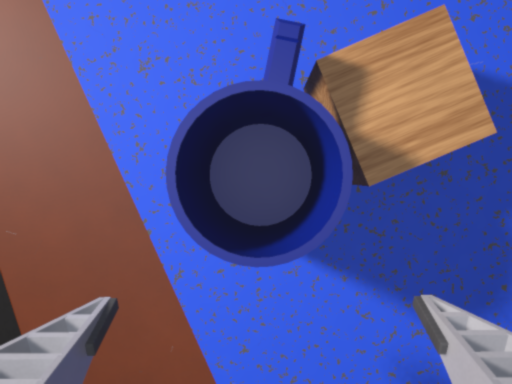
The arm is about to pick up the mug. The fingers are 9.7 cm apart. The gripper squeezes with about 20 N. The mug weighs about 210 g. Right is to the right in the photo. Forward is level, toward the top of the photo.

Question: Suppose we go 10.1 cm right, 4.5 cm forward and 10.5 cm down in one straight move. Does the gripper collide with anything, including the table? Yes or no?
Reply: Yes
